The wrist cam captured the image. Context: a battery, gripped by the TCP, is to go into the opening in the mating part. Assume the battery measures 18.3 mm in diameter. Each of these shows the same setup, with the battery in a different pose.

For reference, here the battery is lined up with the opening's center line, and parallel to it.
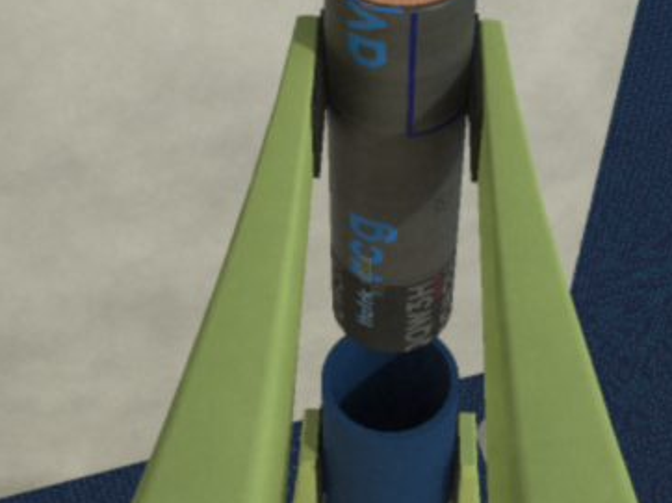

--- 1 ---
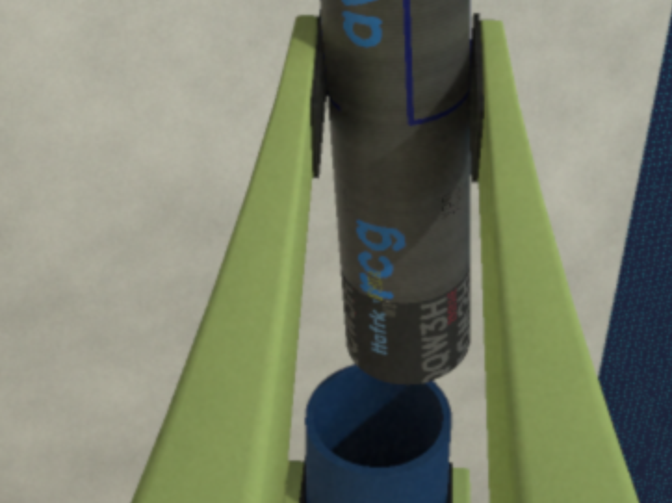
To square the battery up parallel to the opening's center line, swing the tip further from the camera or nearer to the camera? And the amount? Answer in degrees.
1° nearer
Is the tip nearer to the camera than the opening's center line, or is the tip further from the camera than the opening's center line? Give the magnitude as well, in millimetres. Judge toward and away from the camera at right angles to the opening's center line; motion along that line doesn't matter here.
0.1 mm nearer
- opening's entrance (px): (378,415)
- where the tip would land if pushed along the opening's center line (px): (405,416)

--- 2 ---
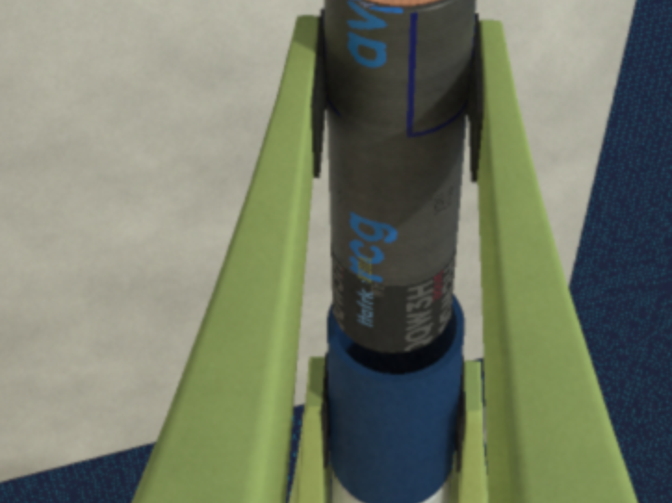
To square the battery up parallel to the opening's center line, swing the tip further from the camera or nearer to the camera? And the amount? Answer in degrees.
0°
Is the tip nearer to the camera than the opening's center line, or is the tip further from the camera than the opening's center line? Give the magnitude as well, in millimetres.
6.2 mm nearer
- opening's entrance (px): (395,322)
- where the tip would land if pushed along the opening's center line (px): (390,354)

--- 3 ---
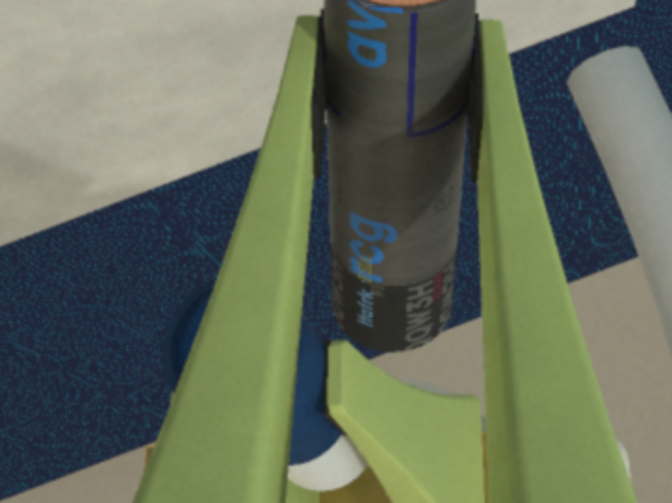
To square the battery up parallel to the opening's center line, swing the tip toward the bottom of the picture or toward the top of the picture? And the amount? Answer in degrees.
20° up
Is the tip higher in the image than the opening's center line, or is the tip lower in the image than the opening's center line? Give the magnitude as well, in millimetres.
4.4 mm higher
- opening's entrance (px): (232,344)
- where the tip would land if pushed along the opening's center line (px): (395,309)

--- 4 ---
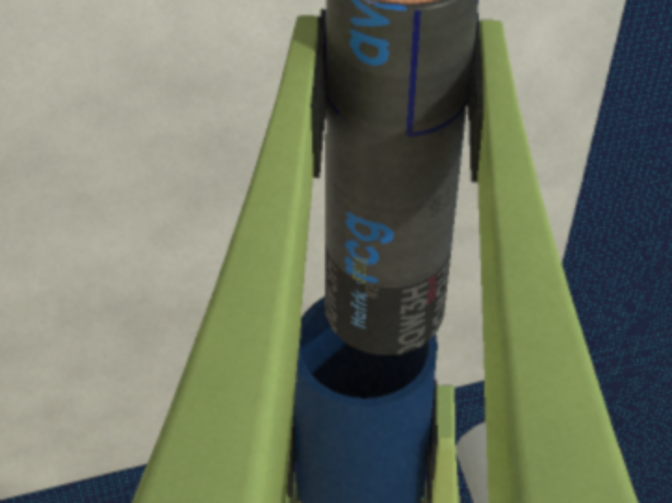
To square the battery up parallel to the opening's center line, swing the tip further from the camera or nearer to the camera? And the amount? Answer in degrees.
1° nearer
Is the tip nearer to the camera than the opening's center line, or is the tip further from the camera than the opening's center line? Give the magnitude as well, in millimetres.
0.9 mm further
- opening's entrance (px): (365,343)
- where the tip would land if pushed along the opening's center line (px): (383,339)

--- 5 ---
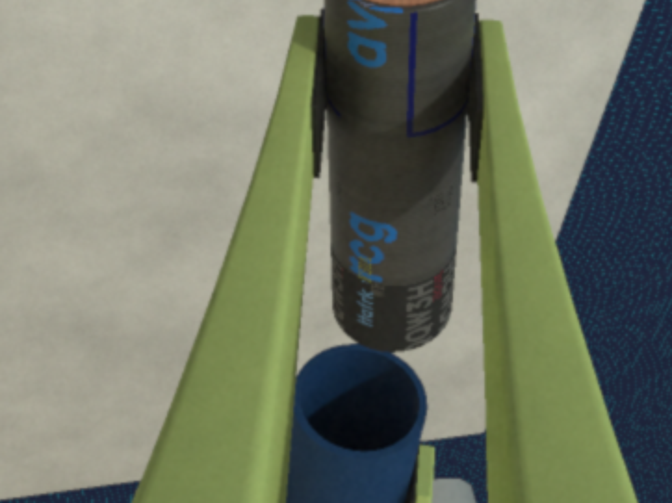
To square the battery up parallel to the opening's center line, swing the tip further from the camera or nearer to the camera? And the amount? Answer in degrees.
4° nearer
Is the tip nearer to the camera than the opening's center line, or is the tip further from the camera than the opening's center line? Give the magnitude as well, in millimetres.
0.8 mm nearer
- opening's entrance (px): (360,398)
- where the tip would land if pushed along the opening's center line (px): (370,405)

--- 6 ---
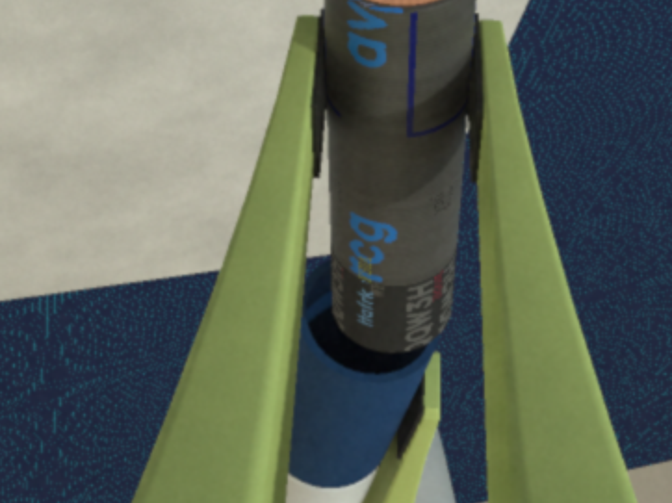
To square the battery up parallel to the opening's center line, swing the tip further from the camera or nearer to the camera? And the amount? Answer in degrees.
3° further
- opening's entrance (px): (370,314)
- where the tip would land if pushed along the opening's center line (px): (386,317)

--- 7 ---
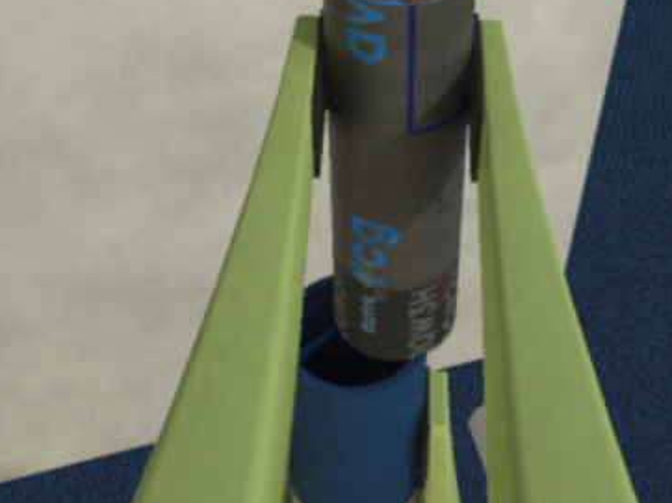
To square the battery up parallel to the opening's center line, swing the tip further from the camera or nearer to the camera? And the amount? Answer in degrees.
2° further
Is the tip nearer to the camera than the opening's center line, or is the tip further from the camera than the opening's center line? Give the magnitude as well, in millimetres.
0.5 mm further
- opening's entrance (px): (353,330)
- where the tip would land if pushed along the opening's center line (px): (394,328)
